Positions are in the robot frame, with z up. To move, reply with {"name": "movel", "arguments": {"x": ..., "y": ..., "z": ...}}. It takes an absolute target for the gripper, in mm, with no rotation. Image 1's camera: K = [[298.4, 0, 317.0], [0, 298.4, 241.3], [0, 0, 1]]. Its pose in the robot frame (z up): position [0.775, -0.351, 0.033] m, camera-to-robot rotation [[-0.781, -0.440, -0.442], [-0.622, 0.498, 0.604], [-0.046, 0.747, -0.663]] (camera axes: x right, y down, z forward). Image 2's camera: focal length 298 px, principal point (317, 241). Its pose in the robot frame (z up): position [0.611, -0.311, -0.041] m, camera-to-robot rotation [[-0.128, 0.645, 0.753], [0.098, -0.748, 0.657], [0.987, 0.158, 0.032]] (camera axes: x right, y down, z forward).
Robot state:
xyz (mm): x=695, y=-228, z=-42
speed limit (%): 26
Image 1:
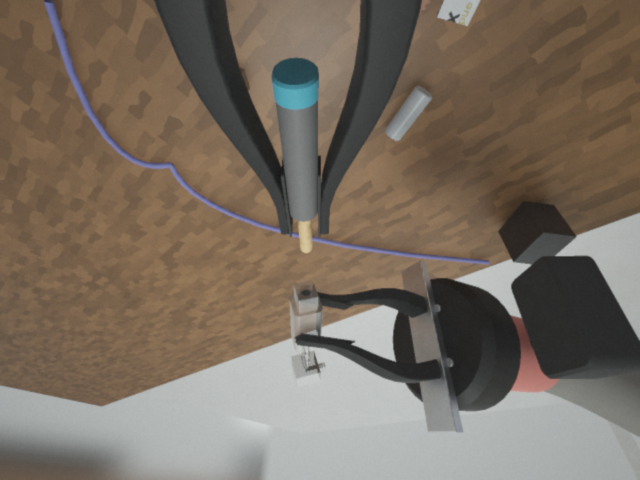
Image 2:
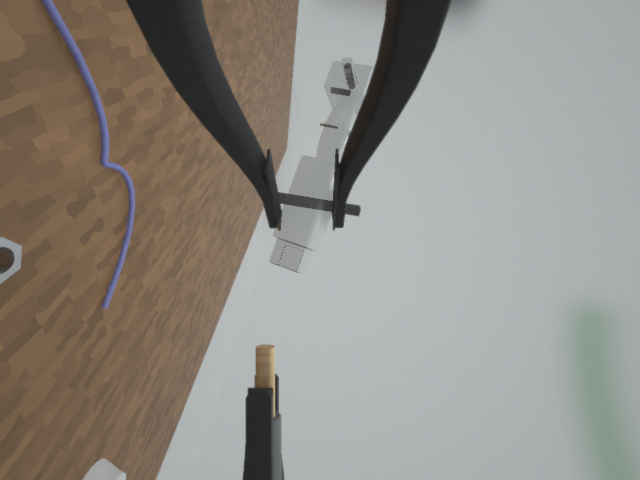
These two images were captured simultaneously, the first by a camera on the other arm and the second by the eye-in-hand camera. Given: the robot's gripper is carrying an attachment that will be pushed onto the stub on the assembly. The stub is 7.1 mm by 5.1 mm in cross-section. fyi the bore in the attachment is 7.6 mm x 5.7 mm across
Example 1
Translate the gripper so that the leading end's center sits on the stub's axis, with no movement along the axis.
{"name": "movel", "arguments": {"x": 695, "y": -229, "z": -50}}
